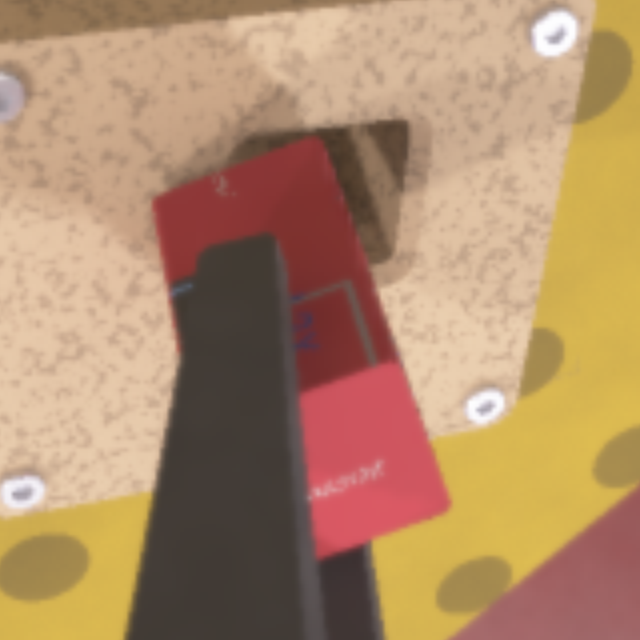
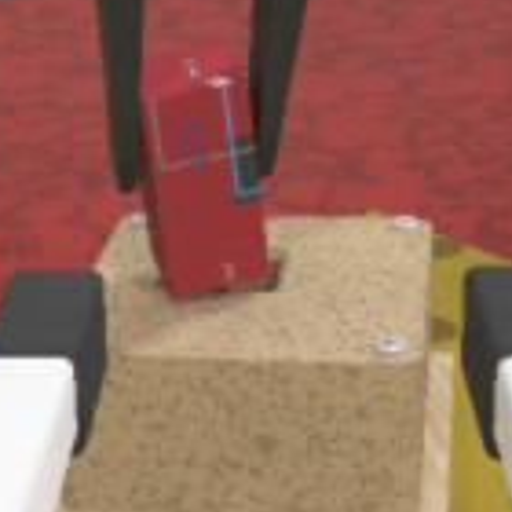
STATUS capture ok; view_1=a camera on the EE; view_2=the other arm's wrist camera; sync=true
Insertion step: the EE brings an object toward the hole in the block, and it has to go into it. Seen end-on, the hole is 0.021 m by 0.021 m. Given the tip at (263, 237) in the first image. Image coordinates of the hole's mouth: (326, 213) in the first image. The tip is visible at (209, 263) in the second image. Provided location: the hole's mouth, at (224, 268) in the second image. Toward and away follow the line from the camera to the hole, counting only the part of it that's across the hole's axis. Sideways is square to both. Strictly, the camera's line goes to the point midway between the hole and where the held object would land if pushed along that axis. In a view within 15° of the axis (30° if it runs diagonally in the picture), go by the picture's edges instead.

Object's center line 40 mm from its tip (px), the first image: (323, 463)
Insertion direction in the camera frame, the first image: [-0.32, -0.64, 0.70]
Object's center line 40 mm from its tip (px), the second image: (183, 78)
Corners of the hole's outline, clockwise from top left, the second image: (181, 248), (282, 250), (270, 289), (164, 286)
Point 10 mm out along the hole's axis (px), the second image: (222, 221)
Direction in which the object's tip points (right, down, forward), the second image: [0.16, 0.84, 0.51]
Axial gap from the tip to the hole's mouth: 0.0047 m
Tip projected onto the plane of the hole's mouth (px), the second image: (210, 285)
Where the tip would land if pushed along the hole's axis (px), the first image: (250, 213)
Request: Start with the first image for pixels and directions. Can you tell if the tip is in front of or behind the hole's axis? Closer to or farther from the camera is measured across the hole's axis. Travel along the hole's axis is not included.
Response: In front
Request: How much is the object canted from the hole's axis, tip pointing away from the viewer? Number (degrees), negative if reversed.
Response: 8
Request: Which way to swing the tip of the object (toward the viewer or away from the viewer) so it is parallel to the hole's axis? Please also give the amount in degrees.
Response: Toward, 8°
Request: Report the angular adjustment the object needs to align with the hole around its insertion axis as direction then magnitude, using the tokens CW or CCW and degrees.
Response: CW 21
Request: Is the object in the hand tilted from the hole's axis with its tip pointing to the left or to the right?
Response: Right
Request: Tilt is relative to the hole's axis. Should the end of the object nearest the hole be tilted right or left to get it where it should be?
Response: left
